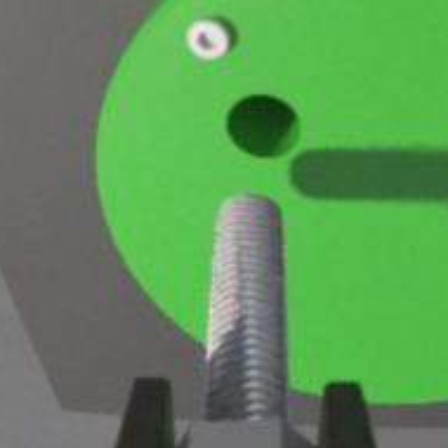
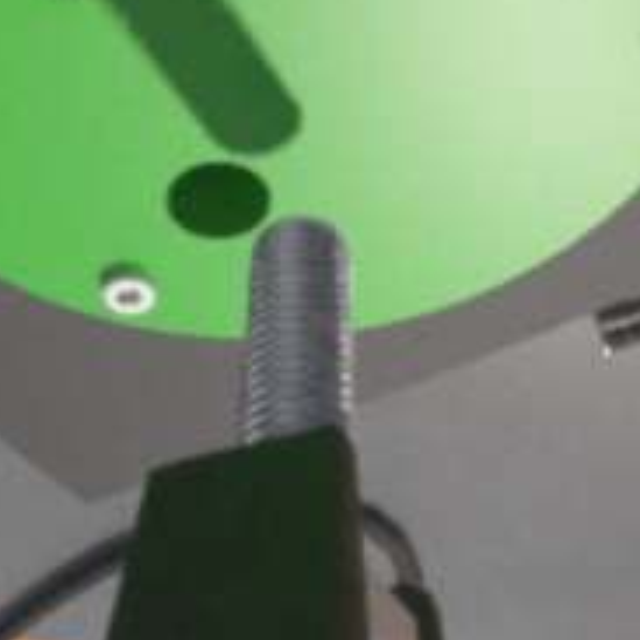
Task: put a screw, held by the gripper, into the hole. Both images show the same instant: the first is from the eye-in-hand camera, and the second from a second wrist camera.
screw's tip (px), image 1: x=250, y=218
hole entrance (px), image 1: x=263, y=127
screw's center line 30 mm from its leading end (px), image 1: x=247, y=376
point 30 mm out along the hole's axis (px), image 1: x=227, y=260
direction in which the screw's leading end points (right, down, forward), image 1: [0.01, -0.59, 0.80]
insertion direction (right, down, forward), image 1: [0.16, -0.60, 0.78]
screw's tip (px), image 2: x=300, y=253
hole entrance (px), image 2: x=218, y=201
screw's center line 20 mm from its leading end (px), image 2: x=297, y=399
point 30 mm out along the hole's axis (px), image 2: x=221, y=433
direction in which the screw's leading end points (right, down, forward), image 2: [0.01, -0.59, 0.80]
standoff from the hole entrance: 11 mm
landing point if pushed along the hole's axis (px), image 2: x=294, y=177
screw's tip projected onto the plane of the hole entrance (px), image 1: x=261, y=174
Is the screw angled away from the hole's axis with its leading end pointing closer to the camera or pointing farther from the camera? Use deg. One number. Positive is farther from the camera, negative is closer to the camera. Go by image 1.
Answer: +3
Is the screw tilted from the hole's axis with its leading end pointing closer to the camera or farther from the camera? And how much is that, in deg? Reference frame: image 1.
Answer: farther, 3 deg
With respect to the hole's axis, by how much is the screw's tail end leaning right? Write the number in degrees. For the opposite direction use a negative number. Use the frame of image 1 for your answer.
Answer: +8
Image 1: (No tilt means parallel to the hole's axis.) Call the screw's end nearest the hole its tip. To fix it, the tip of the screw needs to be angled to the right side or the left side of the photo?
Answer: It needs to be angled to the right side.
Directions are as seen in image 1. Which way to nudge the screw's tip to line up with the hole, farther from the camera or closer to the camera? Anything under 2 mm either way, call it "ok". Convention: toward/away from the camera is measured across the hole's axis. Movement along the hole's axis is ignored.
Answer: closer
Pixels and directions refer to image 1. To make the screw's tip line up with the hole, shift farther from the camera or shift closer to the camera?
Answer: closer
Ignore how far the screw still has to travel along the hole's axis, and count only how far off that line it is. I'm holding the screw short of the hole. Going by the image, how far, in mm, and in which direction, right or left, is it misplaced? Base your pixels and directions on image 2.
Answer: 8 mm, right
